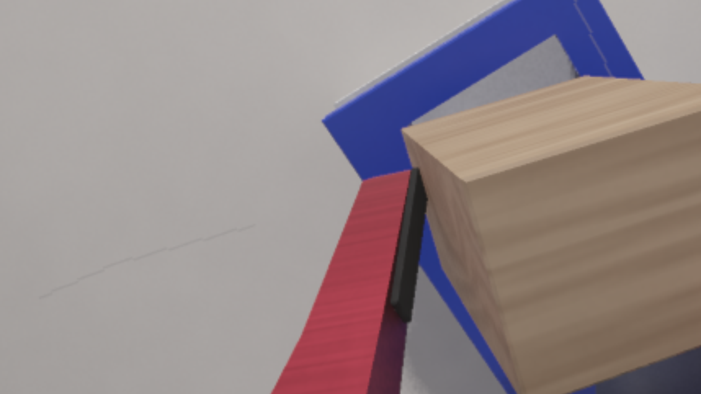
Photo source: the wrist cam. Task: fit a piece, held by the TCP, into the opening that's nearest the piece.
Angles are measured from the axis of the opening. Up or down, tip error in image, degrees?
Down 6°
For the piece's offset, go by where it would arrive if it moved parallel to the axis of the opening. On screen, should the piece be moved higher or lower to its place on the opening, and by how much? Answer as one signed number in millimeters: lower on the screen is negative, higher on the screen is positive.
+2 mm
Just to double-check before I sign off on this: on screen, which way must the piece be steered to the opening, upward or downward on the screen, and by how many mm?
Upward, 2 mm
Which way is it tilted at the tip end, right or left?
left
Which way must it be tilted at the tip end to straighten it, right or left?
right
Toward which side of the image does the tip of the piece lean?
Left
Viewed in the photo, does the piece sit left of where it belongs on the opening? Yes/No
Yes
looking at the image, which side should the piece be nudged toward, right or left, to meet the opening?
right
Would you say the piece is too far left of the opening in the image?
Yes
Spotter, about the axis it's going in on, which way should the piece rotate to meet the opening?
Counterclockwise
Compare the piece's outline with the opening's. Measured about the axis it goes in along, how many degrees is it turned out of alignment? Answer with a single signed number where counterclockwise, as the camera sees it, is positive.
-17 degrees
